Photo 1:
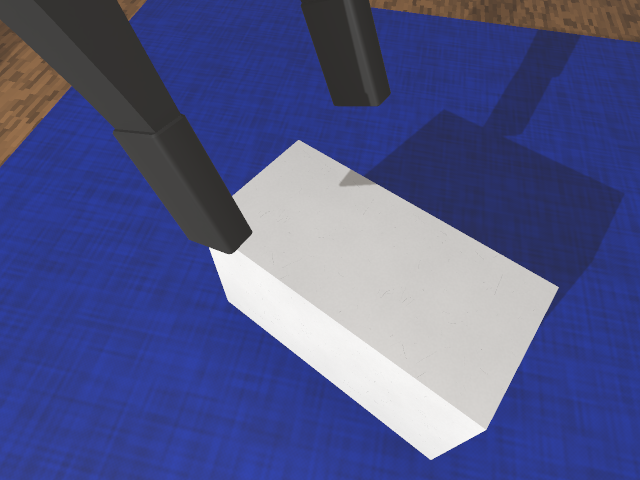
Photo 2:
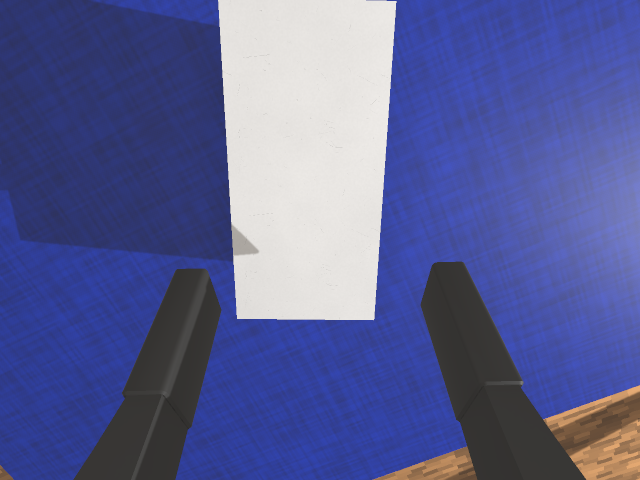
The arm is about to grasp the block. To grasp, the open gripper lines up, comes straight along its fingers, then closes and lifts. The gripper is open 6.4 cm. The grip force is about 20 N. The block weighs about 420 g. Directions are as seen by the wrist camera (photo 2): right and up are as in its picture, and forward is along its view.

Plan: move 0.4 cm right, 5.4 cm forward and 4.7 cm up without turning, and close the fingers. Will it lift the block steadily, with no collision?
No

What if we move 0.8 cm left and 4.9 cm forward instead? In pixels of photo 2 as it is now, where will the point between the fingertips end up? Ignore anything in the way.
(302, 270)

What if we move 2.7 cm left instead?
(231, 287)
